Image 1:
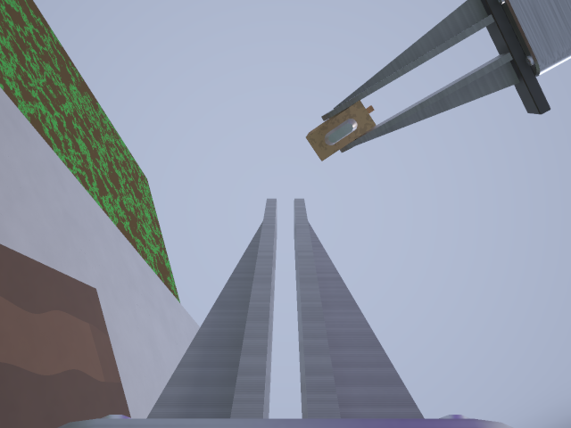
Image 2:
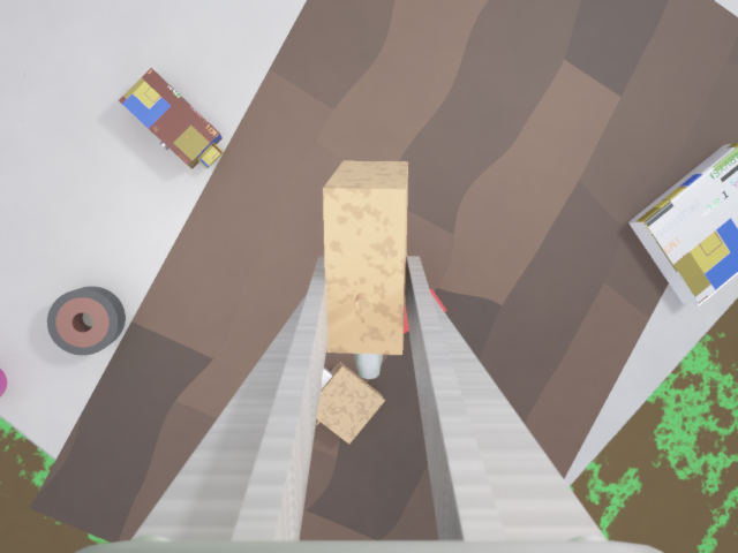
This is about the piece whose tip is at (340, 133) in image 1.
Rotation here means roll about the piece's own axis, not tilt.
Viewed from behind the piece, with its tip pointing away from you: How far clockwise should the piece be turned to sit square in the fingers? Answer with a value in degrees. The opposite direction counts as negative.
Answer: -4

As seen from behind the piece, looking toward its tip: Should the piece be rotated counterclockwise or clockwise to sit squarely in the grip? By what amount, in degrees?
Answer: 4° counterclockwise

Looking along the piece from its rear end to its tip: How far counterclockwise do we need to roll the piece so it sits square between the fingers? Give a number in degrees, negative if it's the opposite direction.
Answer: +4

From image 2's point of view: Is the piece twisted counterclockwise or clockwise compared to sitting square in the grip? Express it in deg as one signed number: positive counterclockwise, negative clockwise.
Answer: -4
